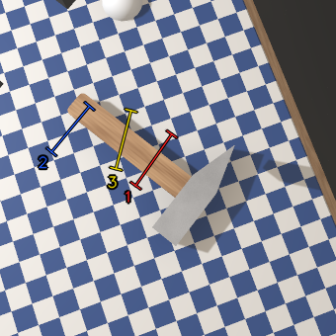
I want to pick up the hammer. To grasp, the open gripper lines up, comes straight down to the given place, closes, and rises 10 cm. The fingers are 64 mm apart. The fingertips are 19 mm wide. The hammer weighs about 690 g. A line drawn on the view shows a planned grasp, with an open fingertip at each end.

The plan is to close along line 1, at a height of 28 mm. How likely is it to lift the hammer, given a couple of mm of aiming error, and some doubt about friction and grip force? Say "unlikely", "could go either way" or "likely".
unlikely
